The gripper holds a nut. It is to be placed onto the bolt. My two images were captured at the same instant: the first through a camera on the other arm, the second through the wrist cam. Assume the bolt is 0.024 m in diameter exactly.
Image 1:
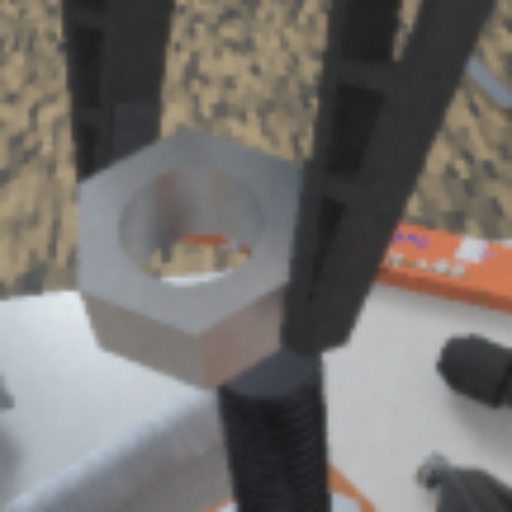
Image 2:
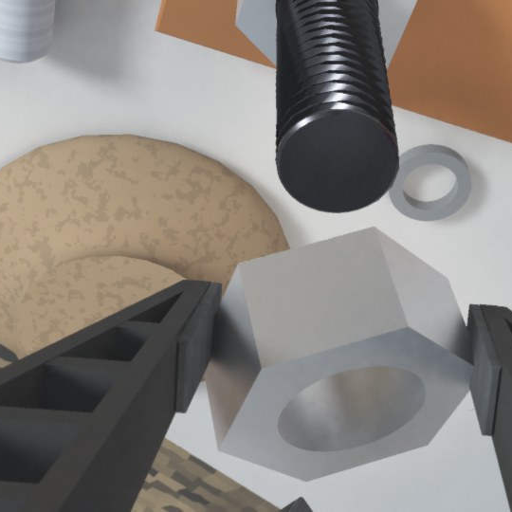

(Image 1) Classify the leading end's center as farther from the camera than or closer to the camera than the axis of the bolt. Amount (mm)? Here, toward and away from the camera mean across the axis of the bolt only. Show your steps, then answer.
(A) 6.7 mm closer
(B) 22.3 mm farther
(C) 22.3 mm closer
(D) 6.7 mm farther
Image 1: leading end at [201, 287], bolt at [266, 358]
Image 2: leading end at [325, 311], bolt at [338, 165]
Let g be the gap along the axis, d the offset away from image 1's camera, and s the offset to the right in image 1
s ≈ -10.6 mm
In image 1 it looks 14.5 mm out along the axis: 0.71 g + 0.71 d + 0.02 s = 14.5
In image 2 it looks 25.0 mm out along the axis: 0.55 g - 0.64 d - 0.53 s = 25.0
Solving: g = 27.4 mm, d = -6.7 mm
Answer: A
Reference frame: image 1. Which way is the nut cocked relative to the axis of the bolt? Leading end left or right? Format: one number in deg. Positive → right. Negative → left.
0
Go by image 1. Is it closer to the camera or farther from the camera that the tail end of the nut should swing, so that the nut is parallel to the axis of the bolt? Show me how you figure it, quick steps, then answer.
Leading end at [201, 287]
20 mm back along its center line: [190, 224]
If it were straight, that would be at [187, 202]
The difference has a component of 19.2 px closer to the camera
At about 3.48 px/mm, that's 19.2 / 3.48 = 5.5 mm
Its tail end leans asin(5.5 / 20) = 16° that way, so its leading end points farther from the camera
Answer: Farther
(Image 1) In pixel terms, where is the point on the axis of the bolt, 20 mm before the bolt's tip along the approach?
[258, 286]
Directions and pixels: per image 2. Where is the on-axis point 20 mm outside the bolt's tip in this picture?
[342, 230]
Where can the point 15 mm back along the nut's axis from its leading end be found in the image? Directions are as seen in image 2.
[345, 383]
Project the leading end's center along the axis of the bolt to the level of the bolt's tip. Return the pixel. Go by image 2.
[321, 217]
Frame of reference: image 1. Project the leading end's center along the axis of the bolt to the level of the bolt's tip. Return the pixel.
[218, 388]
